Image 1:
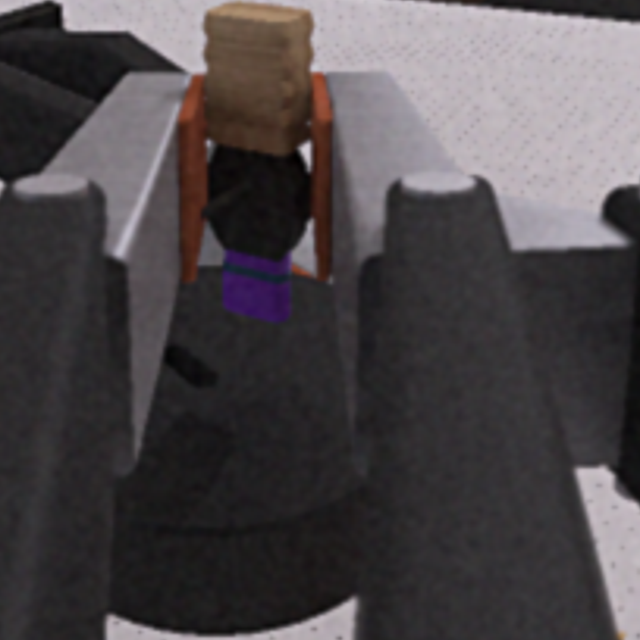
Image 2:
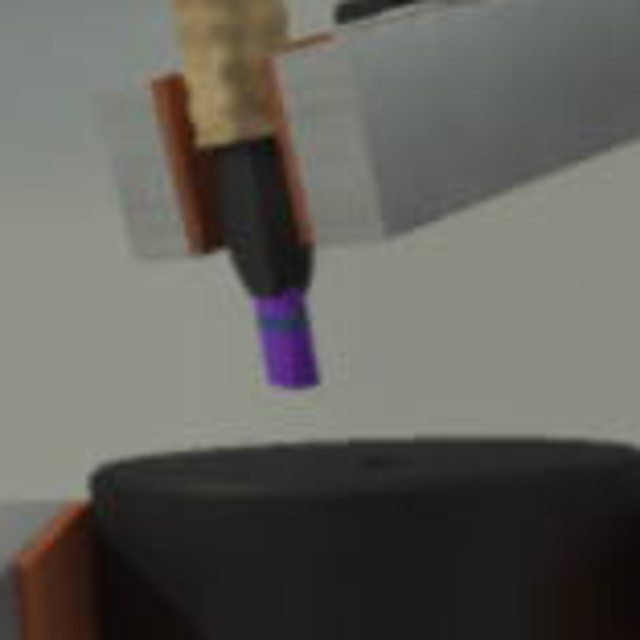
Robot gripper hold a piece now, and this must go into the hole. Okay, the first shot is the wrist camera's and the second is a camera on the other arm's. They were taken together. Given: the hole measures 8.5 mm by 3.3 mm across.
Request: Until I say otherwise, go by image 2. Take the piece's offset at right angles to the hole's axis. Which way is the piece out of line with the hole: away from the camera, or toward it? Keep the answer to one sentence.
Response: It is out of line away from the camera.
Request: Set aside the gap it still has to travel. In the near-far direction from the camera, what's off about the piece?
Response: It's too far from the camera.
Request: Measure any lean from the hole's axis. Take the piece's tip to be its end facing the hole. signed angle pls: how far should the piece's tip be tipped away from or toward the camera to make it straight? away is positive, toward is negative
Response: -7°
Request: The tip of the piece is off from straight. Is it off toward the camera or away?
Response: away
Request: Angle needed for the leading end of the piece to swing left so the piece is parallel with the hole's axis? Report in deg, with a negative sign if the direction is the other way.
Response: 7
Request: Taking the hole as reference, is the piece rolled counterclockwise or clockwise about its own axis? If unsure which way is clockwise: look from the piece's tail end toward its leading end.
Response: Counterclockwise
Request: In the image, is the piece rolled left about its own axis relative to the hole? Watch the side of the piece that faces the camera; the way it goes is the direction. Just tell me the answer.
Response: No
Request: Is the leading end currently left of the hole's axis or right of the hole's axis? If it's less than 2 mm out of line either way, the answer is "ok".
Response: Left
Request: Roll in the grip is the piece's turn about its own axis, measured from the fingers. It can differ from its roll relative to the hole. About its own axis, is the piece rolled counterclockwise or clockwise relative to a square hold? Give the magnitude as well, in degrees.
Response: 29° clockwise
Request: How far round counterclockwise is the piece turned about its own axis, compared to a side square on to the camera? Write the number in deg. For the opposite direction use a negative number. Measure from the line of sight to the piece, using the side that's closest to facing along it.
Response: 18
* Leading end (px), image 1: [256, 312]
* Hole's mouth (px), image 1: [188, 365]
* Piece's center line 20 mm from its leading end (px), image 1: [258, 138]
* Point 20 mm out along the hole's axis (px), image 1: [181, 214]
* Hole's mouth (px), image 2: [381, 460]
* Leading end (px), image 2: [293, 383]
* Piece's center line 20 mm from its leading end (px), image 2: [250, 138]
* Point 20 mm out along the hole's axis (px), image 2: [371, 206]
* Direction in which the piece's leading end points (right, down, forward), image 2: [0.17, 0.97, 0.15]
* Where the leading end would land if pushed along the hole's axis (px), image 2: [296, 459]
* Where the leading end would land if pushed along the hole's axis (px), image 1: [256, 355]
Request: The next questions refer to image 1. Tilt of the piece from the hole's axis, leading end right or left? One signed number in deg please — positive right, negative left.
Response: -2
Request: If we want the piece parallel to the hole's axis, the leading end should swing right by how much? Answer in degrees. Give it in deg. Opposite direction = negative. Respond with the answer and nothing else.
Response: 2
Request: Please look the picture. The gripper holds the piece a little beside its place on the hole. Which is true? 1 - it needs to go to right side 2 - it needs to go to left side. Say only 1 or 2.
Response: 2
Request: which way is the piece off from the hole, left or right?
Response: right
